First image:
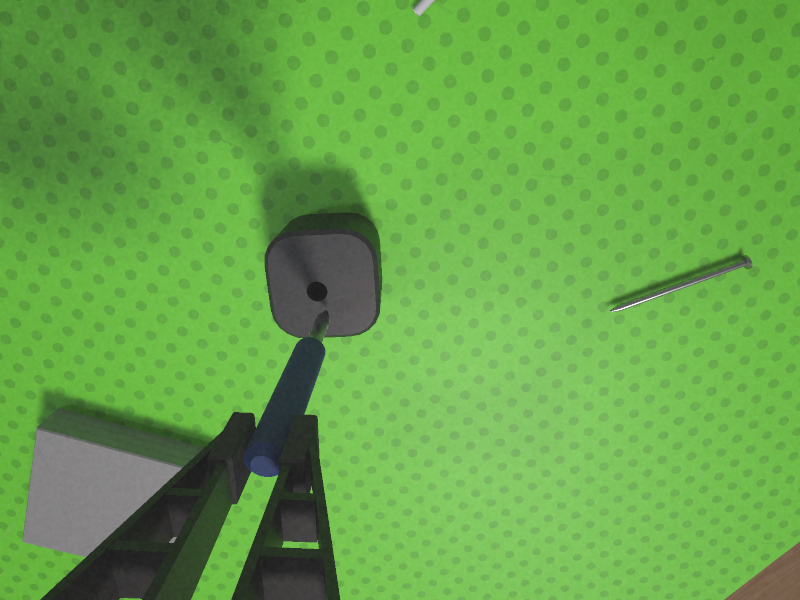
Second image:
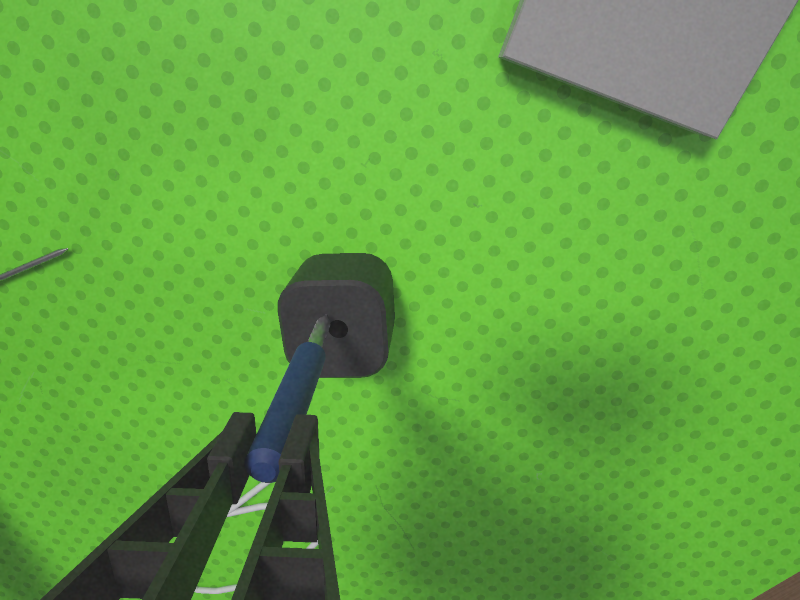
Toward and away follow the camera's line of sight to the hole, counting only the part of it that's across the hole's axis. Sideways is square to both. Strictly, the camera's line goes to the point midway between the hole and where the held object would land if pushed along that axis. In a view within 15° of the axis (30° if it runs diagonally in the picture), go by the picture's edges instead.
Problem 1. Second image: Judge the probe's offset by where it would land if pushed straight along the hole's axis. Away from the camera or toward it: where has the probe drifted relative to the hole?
Toward it
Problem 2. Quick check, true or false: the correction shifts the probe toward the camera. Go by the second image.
False
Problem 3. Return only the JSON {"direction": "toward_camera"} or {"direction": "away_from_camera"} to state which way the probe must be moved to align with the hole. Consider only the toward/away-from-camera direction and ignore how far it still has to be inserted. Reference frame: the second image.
{"direction": "away_from_camera"}
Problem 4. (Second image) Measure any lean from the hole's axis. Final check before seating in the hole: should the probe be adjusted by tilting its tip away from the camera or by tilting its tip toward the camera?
It should be adjusted by tilting its tip 3° toward the camera.
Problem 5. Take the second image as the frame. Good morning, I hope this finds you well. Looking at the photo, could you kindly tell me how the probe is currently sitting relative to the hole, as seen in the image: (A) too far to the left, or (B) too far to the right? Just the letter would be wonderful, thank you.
A
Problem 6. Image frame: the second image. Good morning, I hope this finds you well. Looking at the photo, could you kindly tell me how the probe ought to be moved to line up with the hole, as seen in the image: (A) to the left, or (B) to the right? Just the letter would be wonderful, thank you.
B
